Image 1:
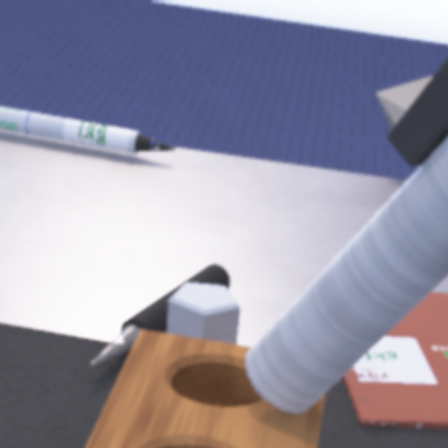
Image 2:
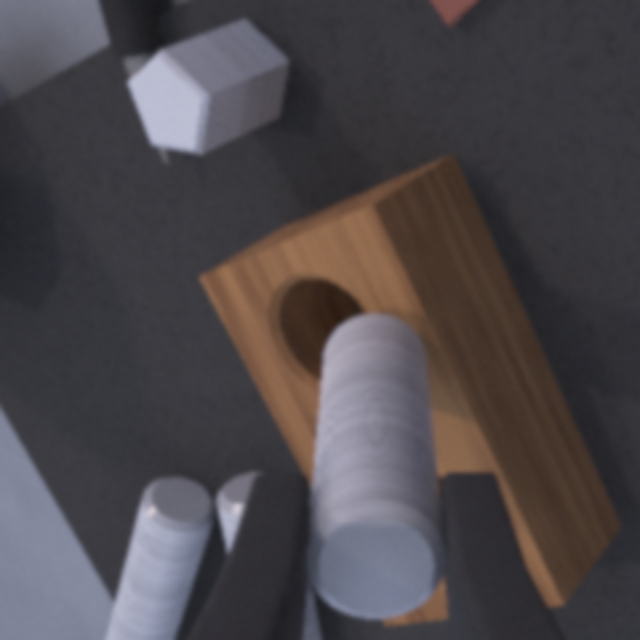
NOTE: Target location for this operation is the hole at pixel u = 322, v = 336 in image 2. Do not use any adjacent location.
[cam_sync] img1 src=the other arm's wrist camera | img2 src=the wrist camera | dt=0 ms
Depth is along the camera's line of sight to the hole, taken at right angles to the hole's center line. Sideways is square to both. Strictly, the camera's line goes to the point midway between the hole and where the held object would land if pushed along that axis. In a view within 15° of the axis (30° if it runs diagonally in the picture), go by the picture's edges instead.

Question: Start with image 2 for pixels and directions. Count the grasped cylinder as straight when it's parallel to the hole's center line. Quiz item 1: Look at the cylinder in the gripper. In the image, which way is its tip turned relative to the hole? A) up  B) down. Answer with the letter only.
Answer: A

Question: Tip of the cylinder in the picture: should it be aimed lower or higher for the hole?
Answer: lower

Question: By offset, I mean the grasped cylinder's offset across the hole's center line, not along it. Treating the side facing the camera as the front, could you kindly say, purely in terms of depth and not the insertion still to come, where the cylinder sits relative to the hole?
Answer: In front of it

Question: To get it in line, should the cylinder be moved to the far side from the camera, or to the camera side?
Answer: To the far side from the camera, 13.3 mm.

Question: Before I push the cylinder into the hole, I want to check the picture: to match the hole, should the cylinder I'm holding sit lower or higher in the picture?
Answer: higher

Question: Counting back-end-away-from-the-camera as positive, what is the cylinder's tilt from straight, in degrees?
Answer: -29 degrees

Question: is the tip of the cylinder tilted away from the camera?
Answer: yes
